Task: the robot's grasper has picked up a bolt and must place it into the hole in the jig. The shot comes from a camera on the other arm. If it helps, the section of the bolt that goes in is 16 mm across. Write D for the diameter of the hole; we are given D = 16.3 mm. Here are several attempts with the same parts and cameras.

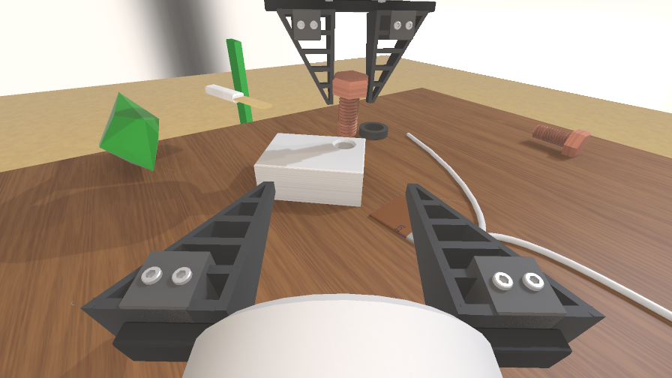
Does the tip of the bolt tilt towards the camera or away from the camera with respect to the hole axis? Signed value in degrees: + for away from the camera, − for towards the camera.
7
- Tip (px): (346, 132)
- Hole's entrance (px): (344, 144)
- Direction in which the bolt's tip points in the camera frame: [-0.04, 0.76, 0.64]

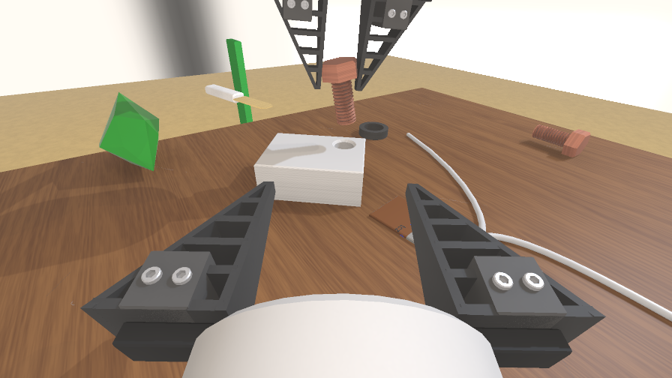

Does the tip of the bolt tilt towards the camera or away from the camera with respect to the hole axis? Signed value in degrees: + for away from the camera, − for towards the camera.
2
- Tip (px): (346, 121)
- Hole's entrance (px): (344, 144)
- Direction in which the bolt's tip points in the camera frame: [0.15, 0.81, 0.57]

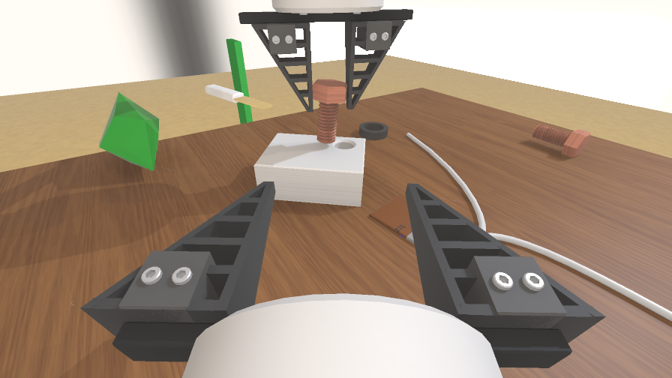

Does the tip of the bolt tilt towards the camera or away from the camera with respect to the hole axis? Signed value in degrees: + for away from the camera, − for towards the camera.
-1
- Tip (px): (326, 139)
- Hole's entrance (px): (344, 144)
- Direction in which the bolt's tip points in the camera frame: [-0.09, 0.84, 0.54]

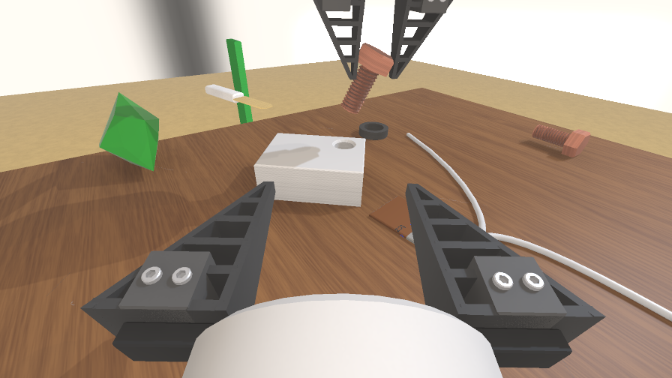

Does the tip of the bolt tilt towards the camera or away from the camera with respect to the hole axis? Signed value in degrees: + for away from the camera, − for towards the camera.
1
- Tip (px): (349, 108)
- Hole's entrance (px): (344, 144)
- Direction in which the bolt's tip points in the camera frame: [-0.43, 0.74, 0.52]

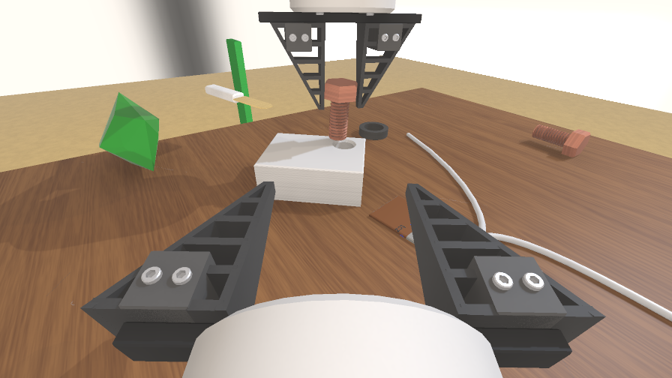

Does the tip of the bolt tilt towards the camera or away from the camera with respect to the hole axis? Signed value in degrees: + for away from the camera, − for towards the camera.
2
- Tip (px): (337, 136)
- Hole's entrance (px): (344, 144)
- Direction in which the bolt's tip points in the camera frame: [-0.06, 0.82, 0.57]
